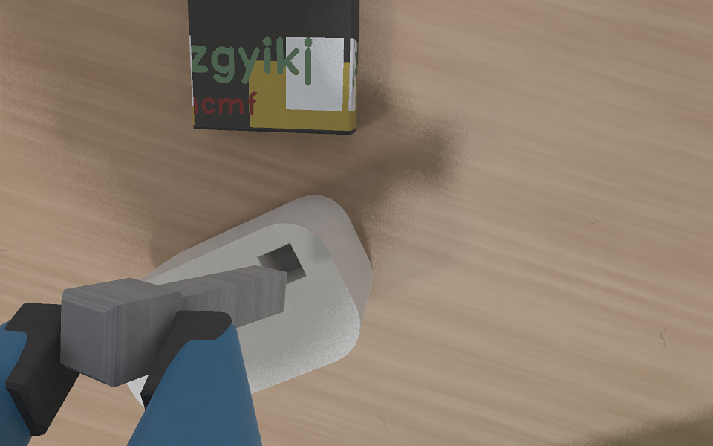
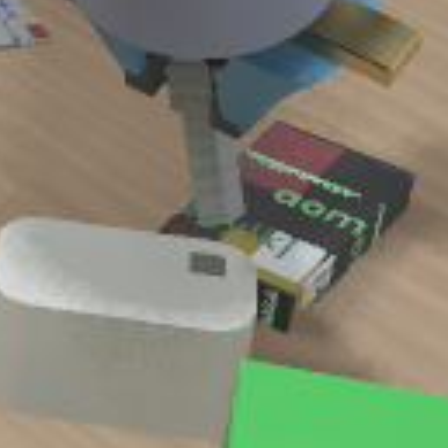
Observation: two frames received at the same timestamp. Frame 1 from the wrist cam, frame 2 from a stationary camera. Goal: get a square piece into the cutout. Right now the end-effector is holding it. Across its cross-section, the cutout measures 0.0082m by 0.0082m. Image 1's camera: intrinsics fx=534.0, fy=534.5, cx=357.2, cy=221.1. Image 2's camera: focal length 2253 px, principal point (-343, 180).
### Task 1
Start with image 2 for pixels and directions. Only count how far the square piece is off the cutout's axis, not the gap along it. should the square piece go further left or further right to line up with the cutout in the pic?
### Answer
further left
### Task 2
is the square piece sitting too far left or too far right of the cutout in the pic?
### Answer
too far right
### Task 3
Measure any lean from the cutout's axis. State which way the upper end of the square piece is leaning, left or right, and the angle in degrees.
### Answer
Left, 18 degrees
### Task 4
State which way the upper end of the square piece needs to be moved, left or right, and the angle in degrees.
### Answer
Right, 18 degrees
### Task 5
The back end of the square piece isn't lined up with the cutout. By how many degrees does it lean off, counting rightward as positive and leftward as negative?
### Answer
-18°
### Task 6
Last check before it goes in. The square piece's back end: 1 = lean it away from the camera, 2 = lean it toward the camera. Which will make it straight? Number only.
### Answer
2
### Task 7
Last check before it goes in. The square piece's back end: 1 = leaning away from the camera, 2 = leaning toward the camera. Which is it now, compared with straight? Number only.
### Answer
1
